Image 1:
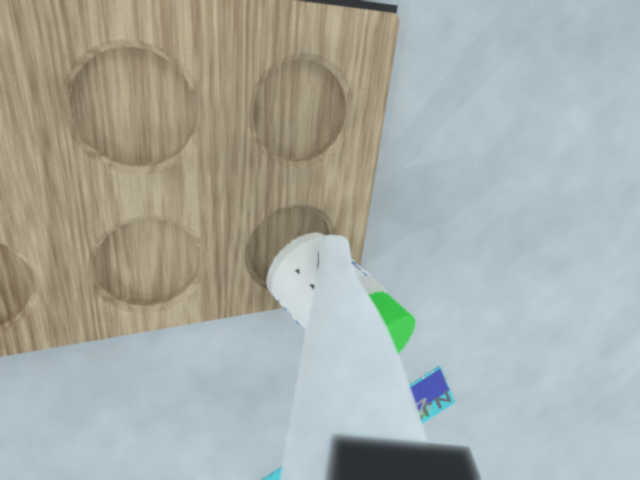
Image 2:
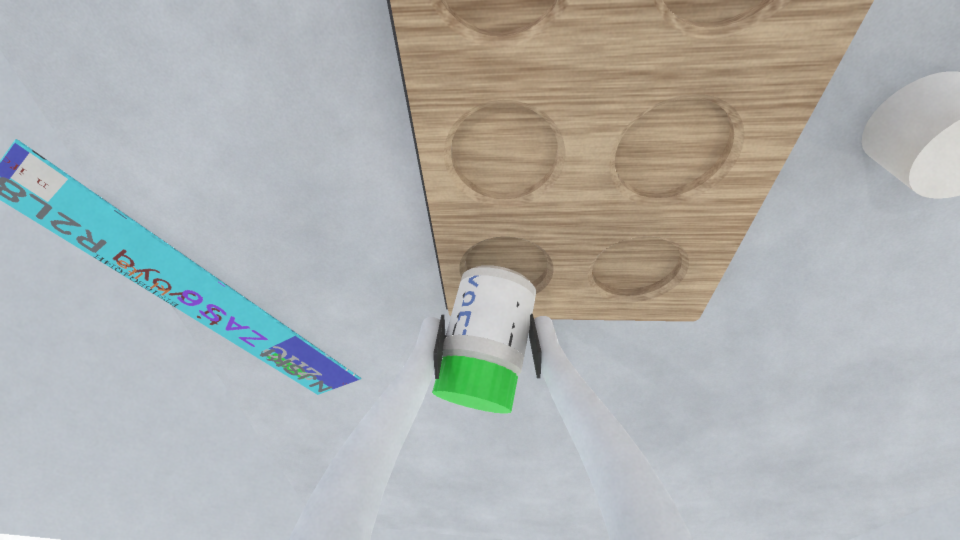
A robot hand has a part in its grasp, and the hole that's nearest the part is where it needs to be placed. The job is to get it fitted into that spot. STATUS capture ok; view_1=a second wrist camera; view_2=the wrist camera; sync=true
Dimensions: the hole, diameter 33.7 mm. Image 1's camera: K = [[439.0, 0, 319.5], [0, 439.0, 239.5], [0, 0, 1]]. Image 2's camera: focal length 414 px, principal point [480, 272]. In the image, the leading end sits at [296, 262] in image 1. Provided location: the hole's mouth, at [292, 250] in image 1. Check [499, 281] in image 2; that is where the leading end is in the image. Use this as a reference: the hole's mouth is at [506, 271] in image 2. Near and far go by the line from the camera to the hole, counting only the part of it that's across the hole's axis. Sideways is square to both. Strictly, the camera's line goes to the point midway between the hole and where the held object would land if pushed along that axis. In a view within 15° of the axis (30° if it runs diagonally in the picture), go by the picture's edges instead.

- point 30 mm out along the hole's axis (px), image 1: [325, 292]
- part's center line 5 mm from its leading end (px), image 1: [304, 270]
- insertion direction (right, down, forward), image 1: [-0.40, -0.44, 0.80]
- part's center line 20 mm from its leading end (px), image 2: [488, 329]
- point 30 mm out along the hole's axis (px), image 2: [504, 333]
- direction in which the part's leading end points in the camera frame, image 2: [0.23, -0.88, 0.42]
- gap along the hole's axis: 5.6 mm
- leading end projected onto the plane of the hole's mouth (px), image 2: [500, 270]
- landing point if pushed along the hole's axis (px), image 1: [291, 255]
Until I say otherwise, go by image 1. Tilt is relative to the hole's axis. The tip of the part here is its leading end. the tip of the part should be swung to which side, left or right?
right
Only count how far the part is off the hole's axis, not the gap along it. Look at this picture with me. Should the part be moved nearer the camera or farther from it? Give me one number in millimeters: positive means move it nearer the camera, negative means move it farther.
+1.8 mm
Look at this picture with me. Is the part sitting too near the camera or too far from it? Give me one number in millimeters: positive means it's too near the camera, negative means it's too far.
-1.8 mm
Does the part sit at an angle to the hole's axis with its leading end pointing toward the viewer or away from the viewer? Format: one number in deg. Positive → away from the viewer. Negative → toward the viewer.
-18
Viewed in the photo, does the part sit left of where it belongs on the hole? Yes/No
Yes
